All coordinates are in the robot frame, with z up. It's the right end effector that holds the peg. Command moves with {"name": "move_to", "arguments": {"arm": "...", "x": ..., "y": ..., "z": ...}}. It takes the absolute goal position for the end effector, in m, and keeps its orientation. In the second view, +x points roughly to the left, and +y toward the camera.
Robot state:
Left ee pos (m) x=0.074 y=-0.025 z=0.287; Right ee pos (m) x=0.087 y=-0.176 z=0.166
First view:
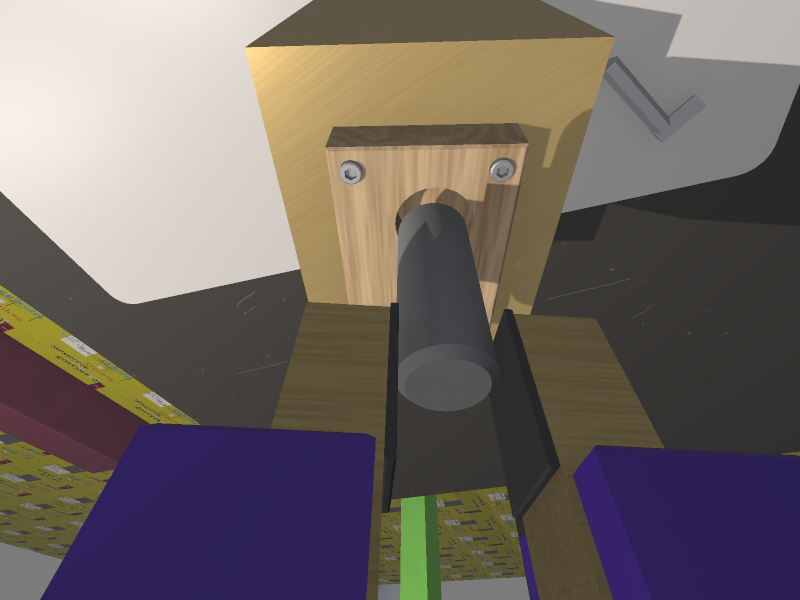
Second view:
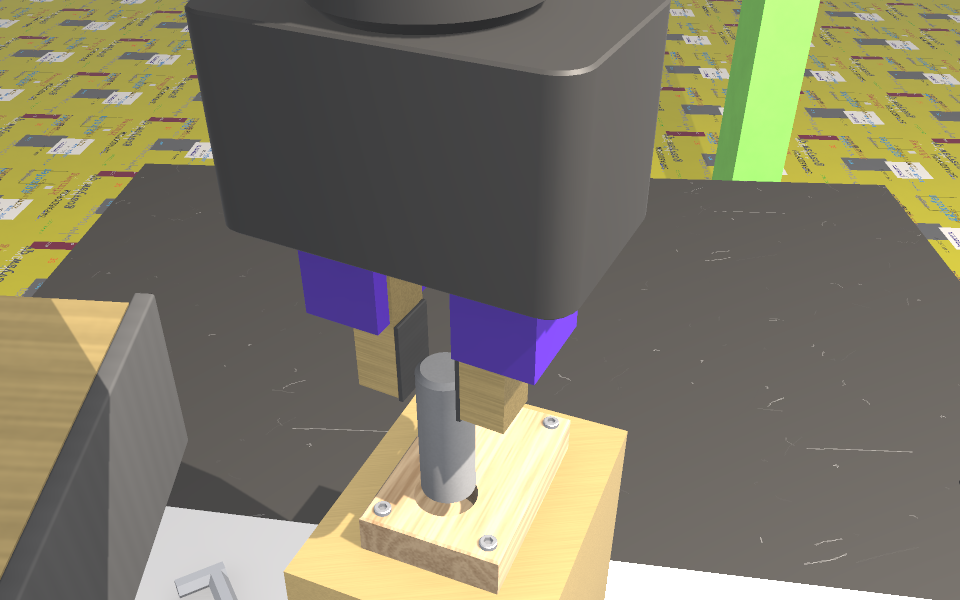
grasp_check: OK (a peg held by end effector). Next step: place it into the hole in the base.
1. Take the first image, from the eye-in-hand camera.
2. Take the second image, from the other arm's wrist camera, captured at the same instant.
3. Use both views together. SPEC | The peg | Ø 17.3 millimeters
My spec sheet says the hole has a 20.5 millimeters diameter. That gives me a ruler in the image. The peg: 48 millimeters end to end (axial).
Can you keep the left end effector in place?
{"name": "move_to", "arguments": {"arm": "left", "x": 0.074, "y": -0.025, "z": 0.287}}
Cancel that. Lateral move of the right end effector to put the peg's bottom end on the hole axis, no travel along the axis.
{"name": "move_to", "arguments": {"arm": "right", "x": 0.088, "y": -0.176, "z": 0.166}}
